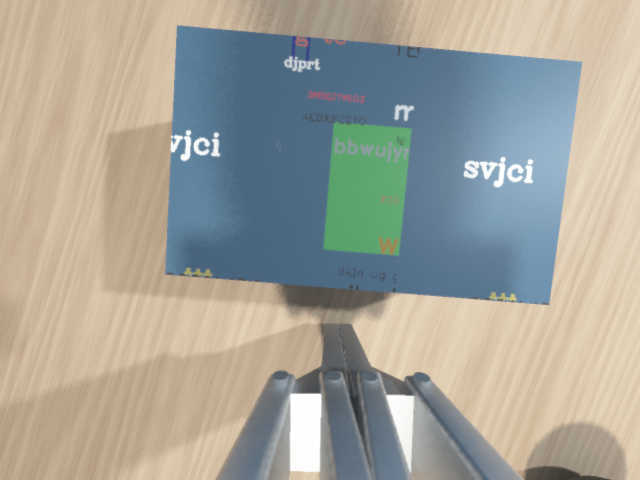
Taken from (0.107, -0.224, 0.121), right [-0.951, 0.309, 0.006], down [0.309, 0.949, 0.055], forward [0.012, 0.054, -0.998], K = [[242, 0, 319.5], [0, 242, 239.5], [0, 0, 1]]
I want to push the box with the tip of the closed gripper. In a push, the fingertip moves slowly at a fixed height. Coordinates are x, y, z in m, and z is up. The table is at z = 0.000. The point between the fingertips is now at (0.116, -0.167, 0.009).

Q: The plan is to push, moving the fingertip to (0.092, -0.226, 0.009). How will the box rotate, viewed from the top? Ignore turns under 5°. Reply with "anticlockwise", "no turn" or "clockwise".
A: no turn

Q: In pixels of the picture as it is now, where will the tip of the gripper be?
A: (348, 213)

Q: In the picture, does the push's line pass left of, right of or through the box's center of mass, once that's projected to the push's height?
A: Through it

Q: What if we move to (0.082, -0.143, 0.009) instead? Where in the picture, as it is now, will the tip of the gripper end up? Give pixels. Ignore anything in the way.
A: (422, 371)

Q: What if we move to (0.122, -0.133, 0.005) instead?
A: (348, 409)

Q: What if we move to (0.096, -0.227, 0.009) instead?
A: (339, 212)
